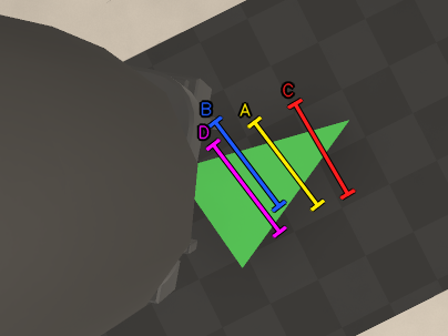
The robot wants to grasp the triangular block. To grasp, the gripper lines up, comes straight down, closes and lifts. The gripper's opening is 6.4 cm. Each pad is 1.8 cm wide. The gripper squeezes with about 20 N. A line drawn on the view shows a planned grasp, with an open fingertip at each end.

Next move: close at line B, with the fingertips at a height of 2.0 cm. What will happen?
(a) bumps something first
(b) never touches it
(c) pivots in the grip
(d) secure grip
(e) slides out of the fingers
a
